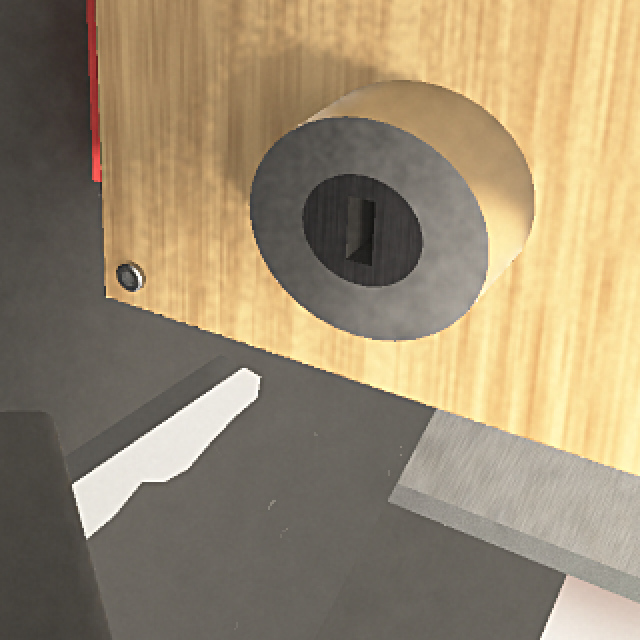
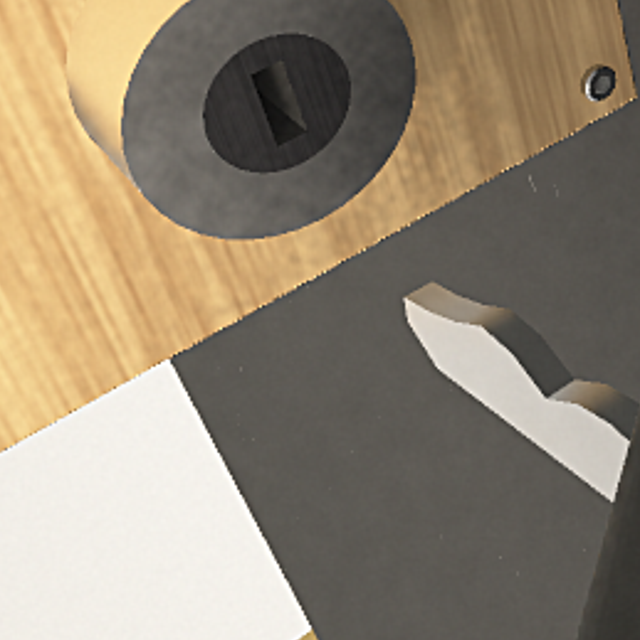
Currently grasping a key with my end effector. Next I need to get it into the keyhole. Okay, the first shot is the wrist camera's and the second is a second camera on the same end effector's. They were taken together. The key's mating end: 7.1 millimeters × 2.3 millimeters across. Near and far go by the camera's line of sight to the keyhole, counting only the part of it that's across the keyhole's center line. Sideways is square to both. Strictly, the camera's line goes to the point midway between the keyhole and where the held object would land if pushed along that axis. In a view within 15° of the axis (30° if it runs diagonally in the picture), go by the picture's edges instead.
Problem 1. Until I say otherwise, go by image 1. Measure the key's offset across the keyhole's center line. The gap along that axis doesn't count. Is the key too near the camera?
Yes
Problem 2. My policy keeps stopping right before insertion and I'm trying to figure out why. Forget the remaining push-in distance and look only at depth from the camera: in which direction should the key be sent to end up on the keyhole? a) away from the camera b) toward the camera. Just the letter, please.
a
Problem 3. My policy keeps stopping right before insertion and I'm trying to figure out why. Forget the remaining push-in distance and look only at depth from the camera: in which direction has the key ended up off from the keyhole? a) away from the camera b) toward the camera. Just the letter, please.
b
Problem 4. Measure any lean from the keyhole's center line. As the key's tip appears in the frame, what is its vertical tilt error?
Tip tilted down
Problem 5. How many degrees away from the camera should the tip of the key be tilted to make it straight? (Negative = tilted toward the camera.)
2°
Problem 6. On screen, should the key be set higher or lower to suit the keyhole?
higher
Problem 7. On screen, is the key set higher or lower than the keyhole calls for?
lower
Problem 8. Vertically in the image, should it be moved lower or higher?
Higher
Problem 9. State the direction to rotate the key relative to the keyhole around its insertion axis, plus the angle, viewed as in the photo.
counterclockwise, 7°
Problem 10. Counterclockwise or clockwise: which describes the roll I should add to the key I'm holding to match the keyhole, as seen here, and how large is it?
Counterclockwise, 7°.
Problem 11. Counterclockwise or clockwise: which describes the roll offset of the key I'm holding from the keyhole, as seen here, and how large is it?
Clockwise, 7°.
